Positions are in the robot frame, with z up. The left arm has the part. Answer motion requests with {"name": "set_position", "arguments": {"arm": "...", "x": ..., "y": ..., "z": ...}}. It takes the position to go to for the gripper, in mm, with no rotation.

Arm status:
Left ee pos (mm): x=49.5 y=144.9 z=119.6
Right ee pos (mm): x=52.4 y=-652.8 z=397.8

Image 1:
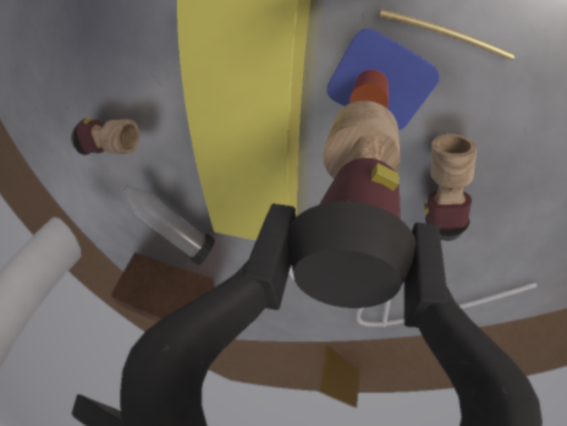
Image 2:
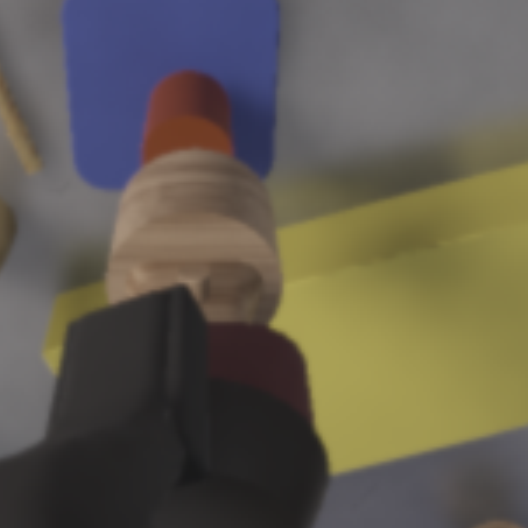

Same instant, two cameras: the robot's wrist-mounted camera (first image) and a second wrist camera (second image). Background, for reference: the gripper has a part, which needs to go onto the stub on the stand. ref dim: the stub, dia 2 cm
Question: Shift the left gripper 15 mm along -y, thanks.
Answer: {"name": "set_position", "arguments": {"arm": "left", "x": 49.5, "y": 129.9, "z": 119.6}}
